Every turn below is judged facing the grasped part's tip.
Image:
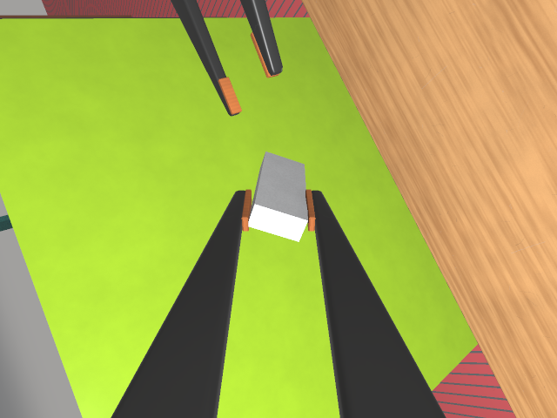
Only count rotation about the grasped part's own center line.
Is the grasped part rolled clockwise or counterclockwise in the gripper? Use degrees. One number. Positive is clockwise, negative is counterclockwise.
-18
